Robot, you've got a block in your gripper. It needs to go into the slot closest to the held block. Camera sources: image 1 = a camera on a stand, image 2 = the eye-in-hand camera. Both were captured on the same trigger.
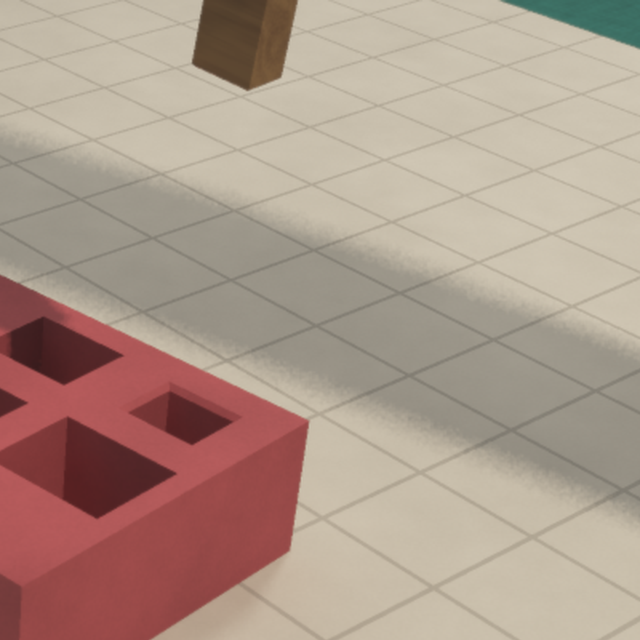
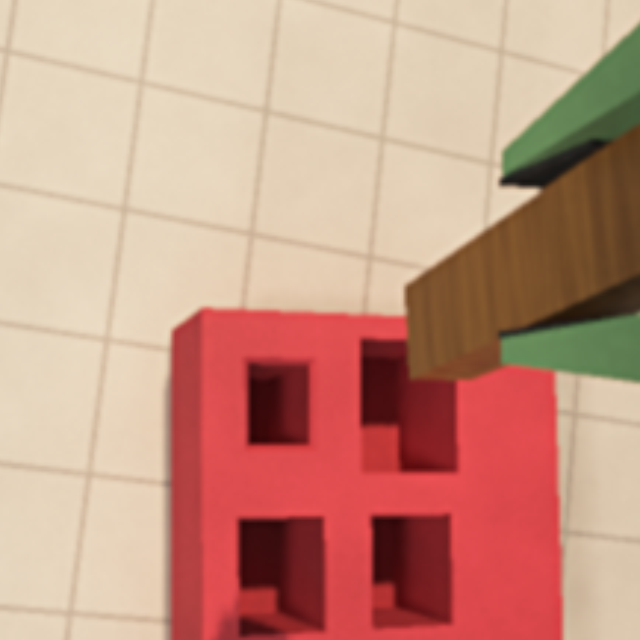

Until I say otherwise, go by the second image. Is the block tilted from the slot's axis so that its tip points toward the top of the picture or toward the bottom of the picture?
down
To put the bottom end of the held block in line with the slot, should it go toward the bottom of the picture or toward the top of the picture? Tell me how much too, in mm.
5 mm down
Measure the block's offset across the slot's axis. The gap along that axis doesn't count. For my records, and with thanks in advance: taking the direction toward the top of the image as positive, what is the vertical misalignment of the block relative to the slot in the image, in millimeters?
+5 mm
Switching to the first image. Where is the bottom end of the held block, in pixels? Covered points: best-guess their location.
(235, 73)
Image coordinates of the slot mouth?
(180, 412)
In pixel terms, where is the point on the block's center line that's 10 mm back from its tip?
(245, 26)
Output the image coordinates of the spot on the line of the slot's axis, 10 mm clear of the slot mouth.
(183, 374)
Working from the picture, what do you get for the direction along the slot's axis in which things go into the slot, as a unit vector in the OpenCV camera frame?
[-0.01, 0.81, 0.59]
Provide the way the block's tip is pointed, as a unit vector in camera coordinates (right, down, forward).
[-0.09, 0.77, 0.63]
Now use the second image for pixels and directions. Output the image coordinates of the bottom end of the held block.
(436, 333)
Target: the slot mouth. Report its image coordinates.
(280, 404)
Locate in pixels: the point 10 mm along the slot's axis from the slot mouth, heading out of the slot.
(294, 400)
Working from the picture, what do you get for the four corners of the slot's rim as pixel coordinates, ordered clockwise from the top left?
(249, 362), (311, 364), (311, 445), (250, 445)
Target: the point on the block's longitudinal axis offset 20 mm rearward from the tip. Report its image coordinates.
(501, 299)
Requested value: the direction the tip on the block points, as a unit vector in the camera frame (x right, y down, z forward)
[-0.27, 0.17, 0.95]
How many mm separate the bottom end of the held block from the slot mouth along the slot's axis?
82 mm
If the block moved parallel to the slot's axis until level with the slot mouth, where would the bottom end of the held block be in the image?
(278, 382)
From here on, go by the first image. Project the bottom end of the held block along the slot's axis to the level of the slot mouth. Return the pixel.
(198, 420)
